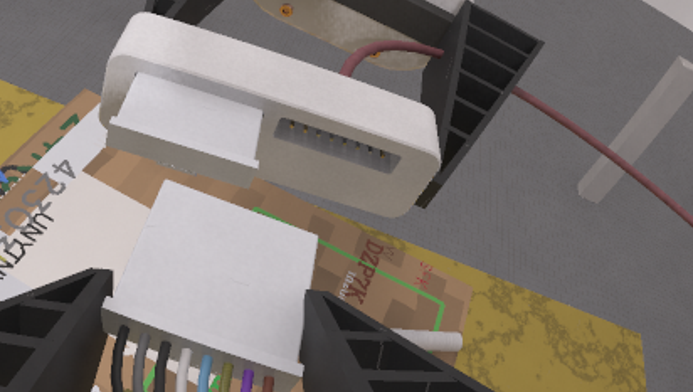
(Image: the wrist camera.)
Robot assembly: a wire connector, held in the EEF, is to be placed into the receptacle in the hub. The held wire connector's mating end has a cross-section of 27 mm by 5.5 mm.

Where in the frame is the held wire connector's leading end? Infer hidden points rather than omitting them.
[238, 217]

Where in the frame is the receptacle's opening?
[337, 146]

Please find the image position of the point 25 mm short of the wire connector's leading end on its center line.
[201, 340]

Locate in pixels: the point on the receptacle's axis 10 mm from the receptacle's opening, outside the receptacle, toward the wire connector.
[336, 180]

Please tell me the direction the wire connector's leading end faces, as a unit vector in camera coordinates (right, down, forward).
[0.17, -0.64, 0.75]

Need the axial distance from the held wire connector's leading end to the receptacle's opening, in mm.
30.4 mm

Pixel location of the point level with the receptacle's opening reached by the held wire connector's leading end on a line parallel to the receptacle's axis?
[259, 103]

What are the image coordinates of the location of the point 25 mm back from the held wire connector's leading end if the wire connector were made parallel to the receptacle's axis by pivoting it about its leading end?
[213, 349]

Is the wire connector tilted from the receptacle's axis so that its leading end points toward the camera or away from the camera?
Away

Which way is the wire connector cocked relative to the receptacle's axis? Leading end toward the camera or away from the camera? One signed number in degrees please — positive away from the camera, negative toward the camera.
4.5

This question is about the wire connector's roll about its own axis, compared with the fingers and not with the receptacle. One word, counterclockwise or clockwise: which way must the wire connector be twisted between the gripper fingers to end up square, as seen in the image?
counterclockwise

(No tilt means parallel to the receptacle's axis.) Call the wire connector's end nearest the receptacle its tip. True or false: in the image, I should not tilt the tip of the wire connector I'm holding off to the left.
False

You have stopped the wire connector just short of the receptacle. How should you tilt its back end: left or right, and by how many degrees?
Right, 3.8°

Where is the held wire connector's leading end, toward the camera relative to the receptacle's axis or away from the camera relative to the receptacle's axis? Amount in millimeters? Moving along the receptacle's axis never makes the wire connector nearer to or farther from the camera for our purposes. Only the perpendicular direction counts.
Toward, 9.4 mm

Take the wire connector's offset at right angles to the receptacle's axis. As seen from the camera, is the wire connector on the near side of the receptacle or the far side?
near

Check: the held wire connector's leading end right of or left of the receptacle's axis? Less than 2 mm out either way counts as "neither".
Left
